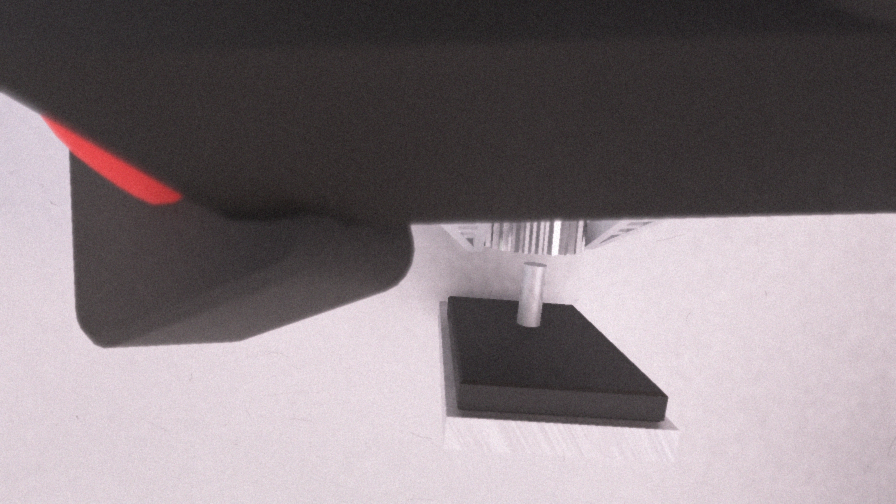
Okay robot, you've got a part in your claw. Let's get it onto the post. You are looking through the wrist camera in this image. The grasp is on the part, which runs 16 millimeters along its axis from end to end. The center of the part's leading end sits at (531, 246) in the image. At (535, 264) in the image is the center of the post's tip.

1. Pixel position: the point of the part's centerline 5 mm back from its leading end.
(532, 232)

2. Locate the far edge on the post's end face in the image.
(535, 262)

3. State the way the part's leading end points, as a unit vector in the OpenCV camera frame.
[-0.05, 0.98, 0.17]

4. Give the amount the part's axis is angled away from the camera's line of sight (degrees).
82

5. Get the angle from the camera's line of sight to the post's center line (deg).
80

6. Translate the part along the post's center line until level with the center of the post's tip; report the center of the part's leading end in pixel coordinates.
(529, 263)

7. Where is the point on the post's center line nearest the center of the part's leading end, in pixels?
(537, 246)

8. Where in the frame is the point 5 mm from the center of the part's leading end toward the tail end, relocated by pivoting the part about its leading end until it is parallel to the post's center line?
(533, 232)

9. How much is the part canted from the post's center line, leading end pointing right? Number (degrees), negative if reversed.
2

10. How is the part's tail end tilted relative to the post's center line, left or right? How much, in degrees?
2° left

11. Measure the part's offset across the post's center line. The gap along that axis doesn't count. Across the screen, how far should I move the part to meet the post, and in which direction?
2.2 mm to the right
